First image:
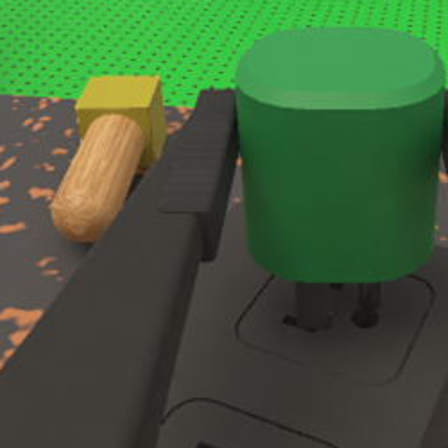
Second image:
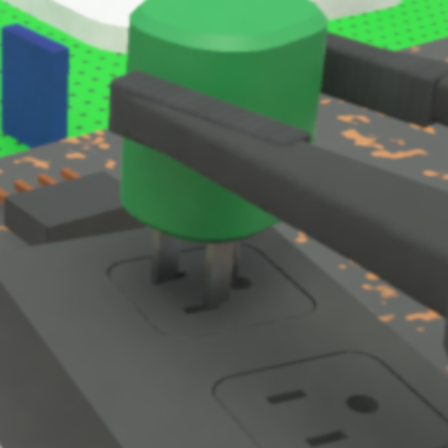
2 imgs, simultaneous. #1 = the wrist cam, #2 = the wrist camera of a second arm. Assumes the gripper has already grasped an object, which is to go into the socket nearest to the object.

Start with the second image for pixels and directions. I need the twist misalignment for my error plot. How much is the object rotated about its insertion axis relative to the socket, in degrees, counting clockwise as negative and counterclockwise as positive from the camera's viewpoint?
23°

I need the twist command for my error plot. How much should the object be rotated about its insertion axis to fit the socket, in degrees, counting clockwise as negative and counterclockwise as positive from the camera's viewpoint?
-23°

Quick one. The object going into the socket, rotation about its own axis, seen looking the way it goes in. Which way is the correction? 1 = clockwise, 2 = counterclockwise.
1

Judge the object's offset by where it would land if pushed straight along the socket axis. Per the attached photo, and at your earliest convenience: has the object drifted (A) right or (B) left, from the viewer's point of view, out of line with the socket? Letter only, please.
B

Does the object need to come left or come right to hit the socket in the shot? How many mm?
Right, 0.7 mm

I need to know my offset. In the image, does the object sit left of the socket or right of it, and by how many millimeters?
Left of it, 0.7 mm

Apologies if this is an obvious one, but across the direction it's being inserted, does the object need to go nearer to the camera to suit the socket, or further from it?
nearer

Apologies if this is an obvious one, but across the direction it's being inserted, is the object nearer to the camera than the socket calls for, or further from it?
further

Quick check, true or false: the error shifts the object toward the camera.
False
